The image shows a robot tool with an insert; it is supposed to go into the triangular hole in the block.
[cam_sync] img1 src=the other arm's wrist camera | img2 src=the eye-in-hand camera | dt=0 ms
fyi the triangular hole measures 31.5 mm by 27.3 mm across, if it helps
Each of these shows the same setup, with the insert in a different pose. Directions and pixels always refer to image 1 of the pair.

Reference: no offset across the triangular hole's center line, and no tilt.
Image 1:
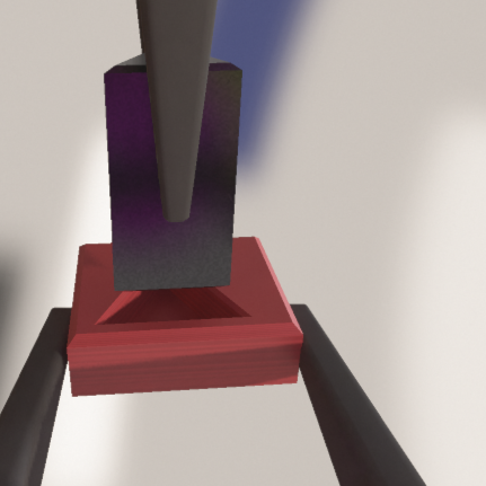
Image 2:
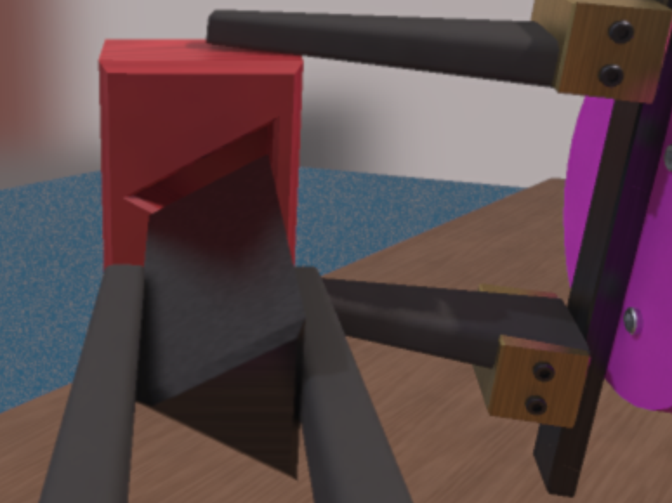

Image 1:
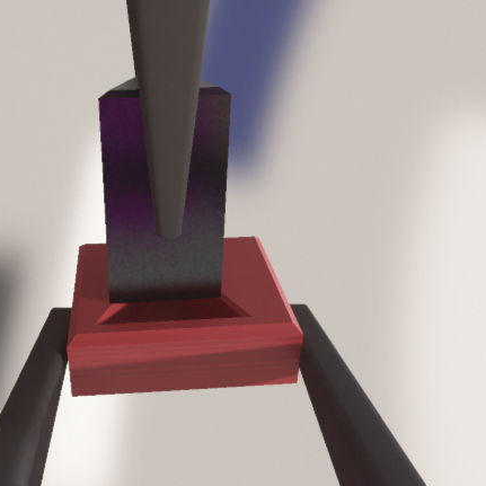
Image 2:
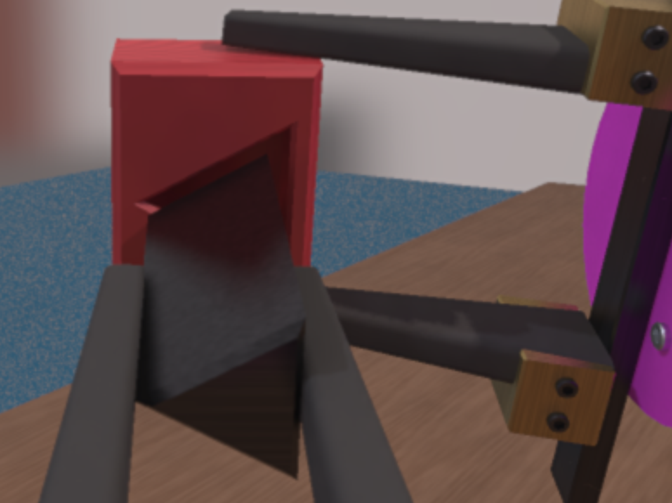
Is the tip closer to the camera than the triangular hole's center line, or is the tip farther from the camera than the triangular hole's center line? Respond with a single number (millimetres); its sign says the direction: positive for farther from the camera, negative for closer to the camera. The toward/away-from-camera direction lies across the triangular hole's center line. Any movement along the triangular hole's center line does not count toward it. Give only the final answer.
2.5
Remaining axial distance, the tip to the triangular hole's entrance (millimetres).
0.2 mm

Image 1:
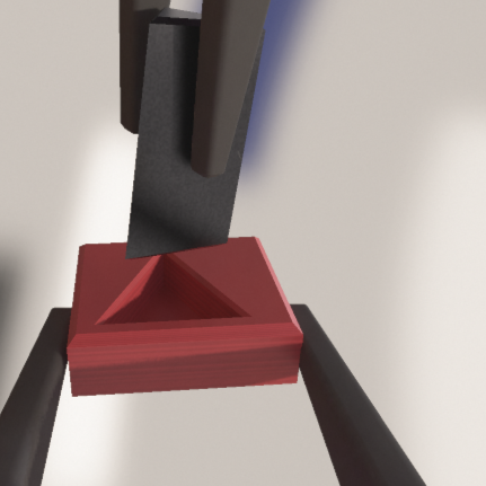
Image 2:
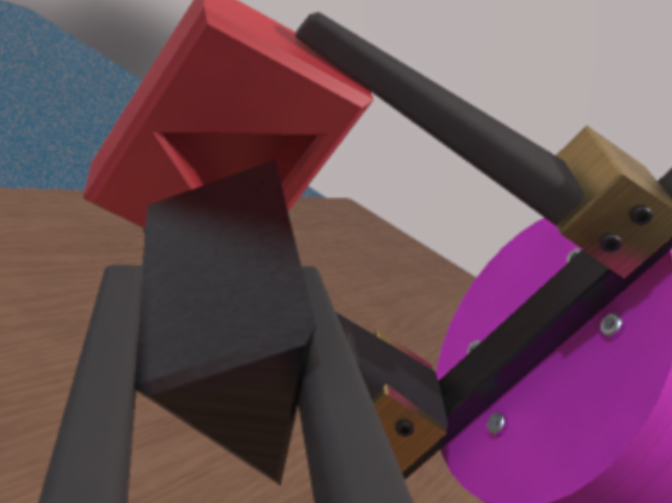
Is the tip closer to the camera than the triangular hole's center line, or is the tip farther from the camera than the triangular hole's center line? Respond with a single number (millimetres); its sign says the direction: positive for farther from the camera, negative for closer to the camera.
2.7
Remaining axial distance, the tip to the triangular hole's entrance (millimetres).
13.0 mm
